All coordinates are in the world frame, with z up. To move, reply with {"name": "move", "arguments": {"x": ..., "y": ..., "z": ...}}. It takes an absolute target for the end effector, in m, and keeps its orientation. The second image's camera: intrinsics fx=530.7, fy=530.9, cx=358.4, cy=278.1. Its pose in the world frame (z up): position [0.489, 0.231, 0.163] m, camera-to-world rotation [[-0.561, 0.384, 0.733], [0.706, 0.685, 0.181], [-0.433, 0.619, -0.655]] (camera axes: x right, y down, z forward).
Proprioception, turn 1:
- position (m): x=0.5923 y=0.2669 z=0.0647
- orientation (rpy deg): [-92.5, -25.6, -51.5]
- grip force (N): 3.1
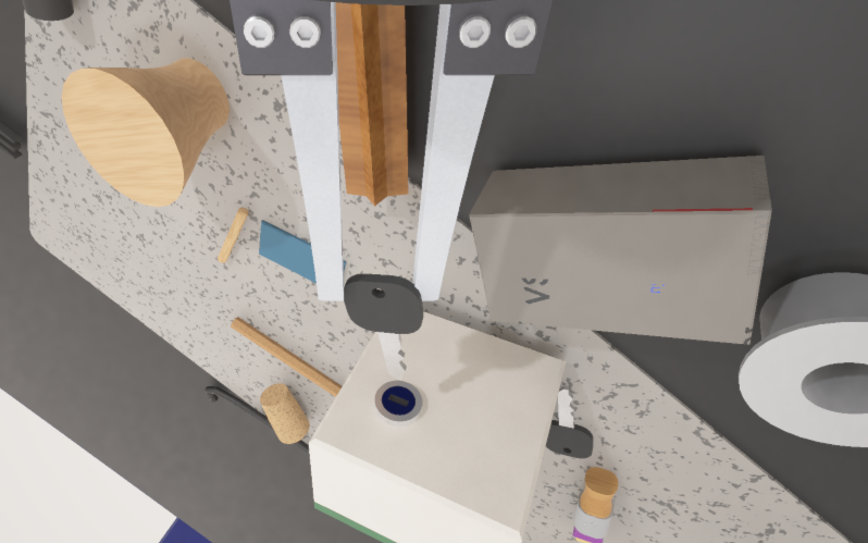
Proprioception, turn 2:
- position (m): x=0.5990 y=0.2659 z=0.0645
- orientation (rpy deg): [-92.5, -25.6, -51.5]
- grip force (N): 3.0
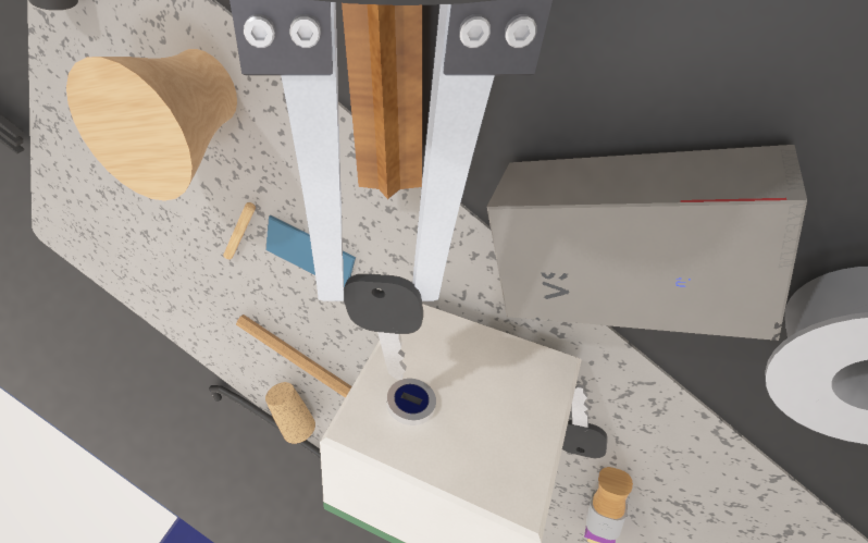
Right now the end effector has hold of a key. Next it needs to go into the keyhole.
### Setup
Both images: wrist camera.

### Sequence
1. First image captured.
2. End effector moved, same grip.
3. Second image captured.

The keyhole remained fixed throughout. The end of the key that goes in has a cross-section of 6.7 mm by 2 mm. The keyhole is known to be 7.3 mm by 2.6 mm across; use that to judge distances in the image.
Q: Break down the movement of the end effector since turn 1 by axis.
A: x=0.0067 y=-0.0010 z=-0.0002

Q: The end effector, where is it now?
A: x=0.5990 y=0.2659 z=0.0645

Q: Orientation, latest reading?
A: [-92.5, -25.6, -51.5]
